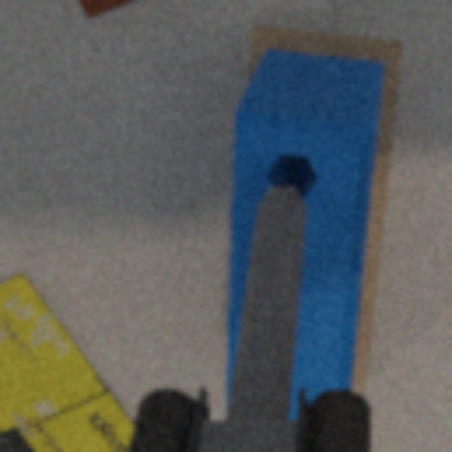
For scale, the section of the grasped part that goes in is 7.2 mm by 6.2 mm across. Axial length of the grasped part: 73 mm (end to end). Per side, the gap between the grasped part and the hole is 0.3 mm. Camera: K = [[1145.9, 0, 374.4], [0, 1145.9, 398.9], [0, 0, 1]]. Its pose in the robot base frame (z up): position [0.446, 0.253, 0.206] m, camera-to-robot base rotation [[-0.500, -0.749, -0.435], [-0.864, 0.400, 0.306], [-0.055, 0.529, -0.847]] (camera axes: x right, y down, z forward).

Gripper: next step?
Swing the grasped part's rear end 5.8° left and 7.2° towards the camera, pivoting on its tip. Roll it 5.3° clockwise, as seen from its rear end. Then push it straight in.
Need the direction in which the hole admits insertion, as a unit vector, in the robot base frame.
[0.00, 0.00, -1.00]
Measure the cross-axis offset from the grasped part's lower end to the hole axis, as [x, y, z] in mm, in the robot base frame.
[0.1, -0.1, 0.0]
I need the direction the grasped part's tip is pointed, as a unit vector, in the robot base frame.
[0.16, -0.03, -0.99]
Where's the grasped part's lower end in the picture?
(282, 207)
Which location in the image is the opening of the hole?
(292, 176)
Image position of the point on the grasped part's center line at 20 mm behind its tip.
(273, 287)
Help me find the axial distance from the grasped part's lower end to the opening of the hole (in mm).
11.7
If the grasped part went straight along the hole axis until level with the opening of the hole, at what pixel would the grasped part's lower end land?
(291, 177)
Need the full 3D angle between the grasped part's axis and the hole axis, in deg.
9.2
